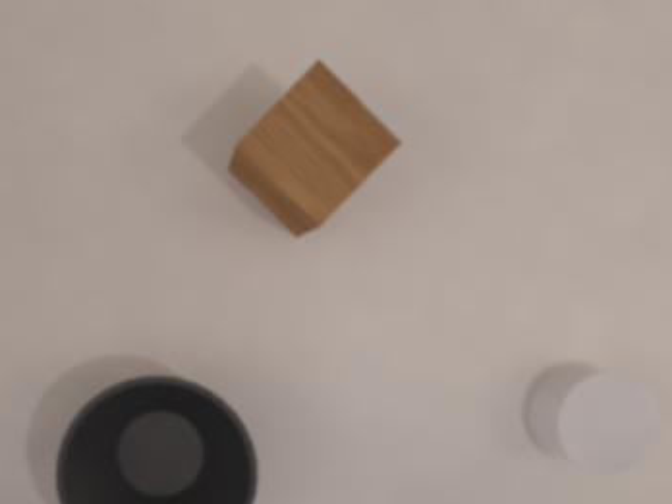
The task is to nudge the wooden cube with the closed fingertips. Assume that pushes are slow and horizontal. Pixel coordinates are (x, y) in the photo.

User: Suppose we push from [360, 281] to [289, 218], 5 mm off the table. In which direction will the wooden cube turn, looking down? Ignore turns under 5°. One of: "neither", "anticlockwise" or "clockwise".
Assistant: clockwise
